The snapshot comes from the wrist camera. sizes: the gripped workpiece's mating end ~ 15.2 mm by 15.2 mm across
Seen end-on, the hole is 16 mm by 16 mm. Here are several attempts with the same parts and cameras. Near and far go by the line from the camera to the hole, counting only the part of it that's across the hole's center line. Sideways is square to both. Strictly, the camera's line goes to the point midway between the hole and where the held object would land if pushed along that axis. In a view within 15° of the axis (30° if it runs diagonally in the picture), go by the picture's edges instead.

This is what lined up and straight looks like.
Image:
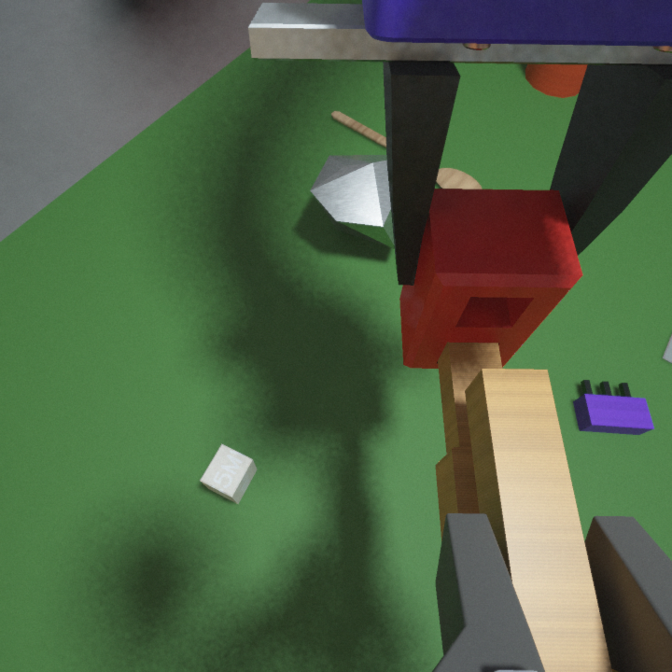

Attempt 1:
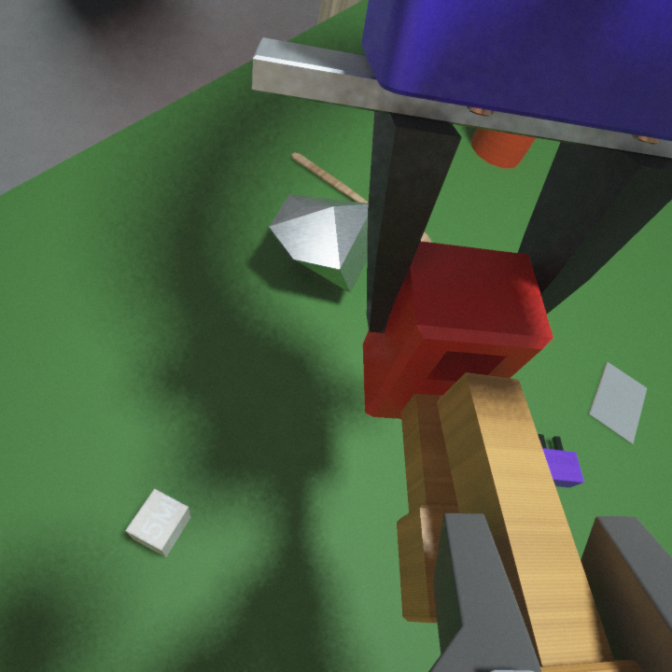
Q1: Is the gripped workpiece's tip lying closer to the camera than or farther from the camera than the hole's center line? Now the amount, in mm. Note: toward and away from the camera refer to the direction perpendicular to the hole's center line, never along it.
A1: 0.9 mm farther
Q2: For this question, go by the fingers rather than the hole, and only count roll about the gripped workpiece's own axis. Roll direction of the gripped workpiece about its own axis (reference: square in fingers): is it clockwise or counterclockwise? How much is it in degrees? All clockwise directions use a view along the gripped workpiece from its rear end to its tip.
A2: 17° clockwise
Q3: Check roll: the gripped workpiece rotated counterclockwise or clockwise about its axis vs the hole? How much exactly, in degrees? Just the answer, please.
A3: 8° clockwise
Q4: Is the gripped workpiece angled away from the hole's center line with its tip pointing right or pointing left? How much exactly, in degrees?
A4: 4° left
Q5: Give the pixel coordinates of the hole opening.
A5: (464, 368)

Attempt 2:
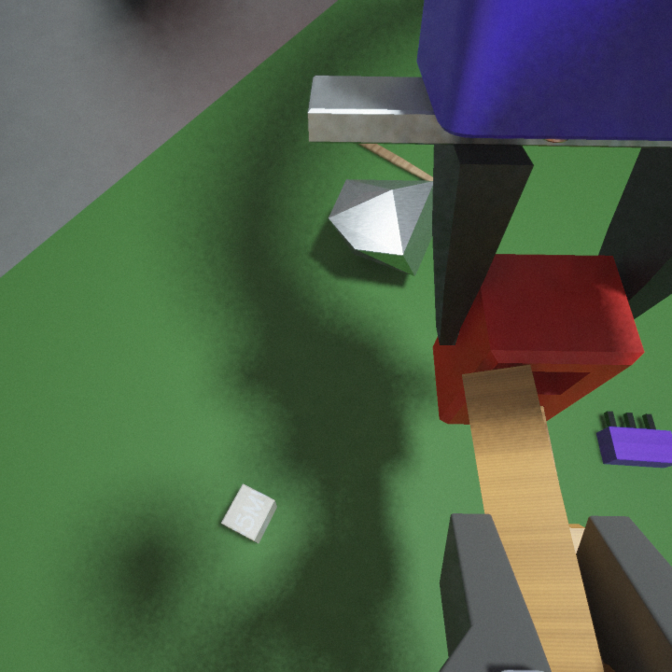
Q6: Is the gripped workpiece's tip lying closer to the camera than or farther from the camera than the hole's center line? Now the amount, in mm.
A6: 9.7 mm closer
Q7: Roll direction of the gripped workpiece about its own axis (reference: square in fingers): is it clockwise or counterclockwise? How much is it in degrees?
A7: 19° counterclockwise
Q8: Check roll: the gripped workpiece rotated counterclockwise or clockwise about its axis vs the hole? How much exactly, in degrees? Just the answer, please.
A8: 19° counterclockwise
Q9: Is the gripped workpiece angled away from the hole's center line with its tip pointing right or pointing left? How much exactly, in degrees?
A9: 2° left
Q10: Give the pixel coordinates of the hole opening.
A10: (543, 383)

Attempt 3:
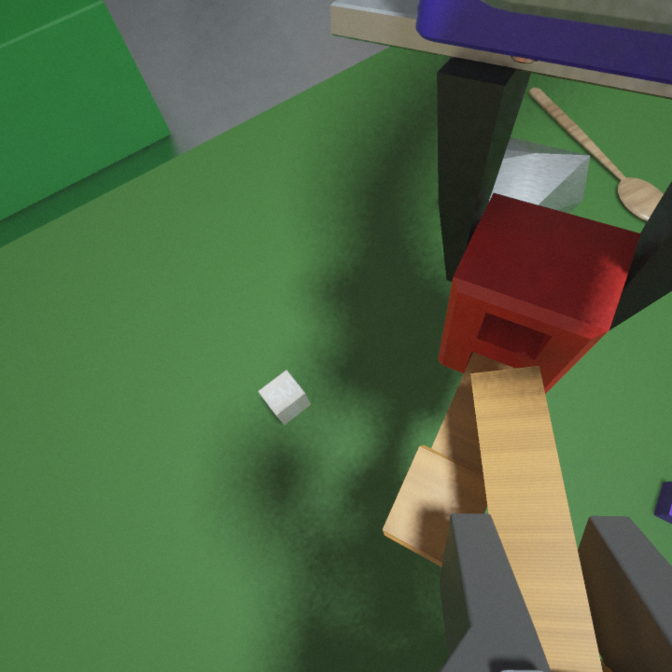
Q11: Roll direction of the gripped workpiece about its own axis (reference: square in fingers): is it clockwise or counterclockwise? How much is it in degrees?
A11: 21° counterclockwise
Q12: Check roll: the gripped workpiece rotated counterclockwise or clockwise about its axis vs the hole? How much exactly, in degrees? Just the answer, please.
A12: 13° counterclockwise
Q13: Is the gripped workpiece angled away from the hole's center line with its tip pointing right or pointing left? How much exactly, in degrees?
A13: 27° left
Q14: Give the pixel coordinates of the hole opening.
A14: (511, 337)

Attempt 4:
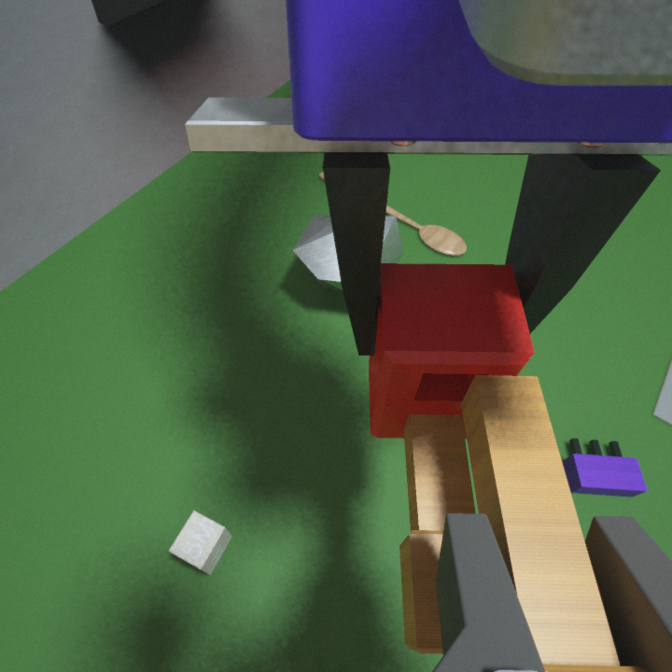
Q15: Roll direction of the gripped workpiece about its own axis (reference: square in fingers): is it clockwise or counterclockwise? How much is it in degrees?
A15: 0°
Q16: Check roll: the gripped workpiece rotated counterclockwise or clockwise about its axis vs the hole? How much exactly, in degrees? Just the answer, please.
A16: 1° clockwise
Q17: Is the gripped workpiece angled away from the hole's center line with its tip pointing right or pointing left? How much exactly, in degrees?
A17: 1° left
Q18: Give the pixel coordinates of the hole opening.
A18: (448, 388)

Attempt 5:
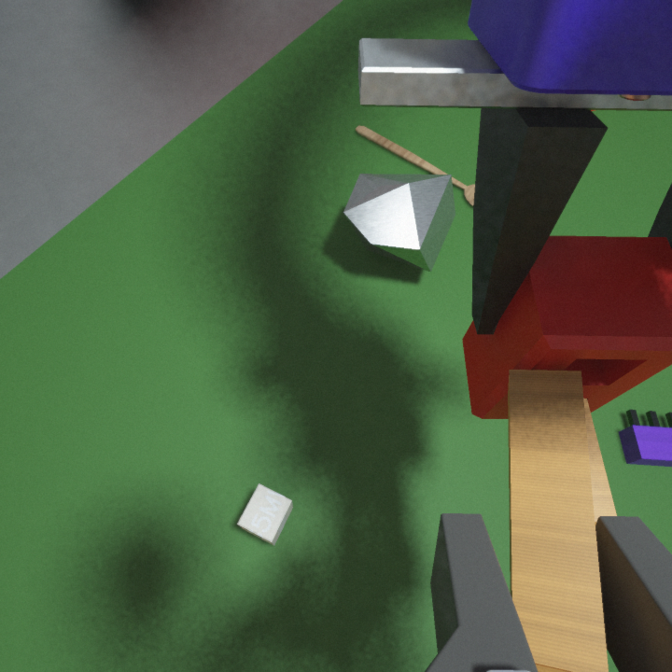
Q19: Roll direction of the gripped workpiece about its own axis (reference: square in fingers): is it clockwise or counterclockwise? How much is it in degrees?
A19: 18° counterclockwise
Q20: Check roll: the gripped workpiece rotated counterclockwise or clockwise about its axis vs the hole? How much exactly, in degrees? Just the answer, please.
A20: 18° counterclockwise
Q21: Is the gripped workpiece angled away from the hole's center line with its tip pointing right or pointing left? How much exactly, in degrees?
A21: 8° right
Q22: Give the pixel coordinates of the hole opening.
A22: (593, 373)

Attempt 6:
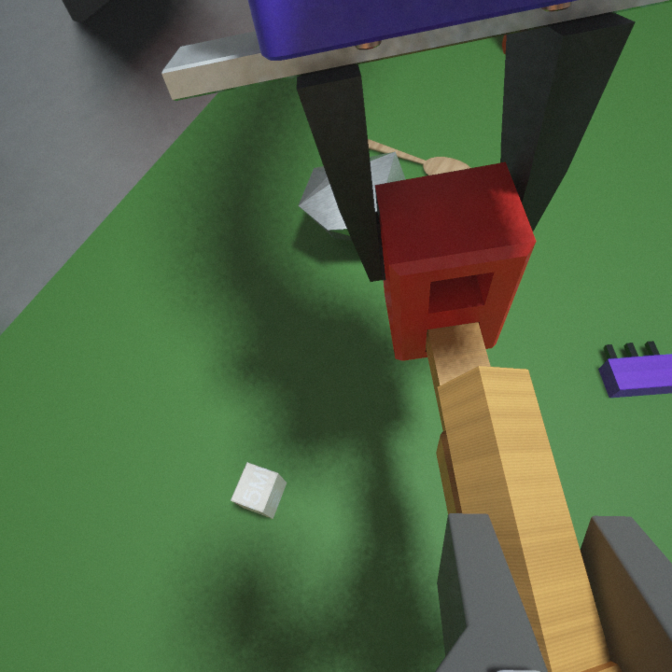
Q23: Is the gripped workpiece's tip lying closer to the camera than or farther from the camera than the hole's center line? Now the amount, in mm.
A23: 0.1 mm closer
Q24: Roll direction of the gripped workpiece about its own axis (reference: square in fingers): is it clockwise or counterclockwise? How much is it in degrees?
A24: 24° clockwise
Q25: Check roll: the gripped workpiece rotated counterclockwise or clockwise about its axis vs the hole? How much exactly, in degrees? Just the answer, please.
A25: 32° clockwise
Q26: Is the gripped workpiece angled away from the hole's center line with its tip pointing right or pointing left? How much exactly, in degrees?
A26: 1° right
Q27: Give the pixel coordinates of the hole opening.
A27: (459, 294)

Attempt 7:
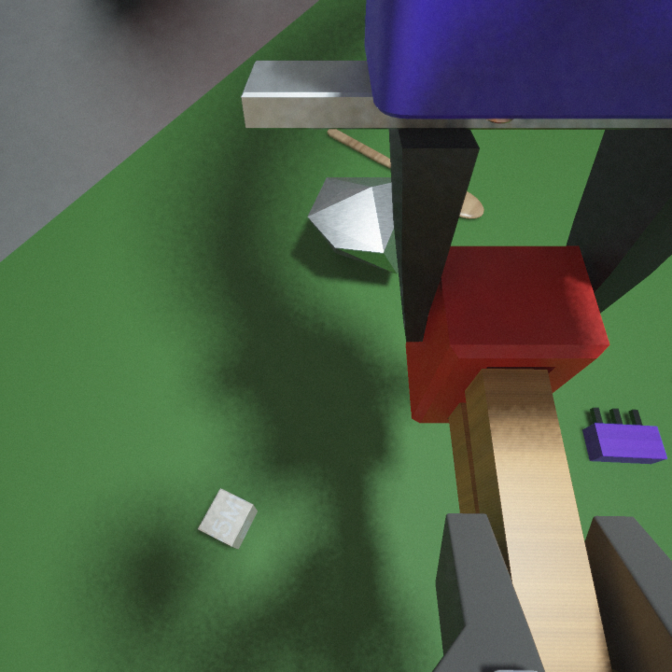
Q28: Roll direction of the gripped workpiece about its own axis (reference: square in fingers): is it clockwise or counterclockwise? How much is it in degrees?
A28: 0°
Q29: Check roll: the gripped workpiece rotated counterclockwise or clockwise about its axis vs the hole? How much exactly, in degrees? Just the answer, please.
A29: 0°
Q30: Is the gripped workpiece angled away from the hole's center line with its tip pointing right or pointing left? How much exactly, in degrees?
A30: 1° right
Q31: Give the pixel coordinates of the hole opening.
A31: (509, 379)
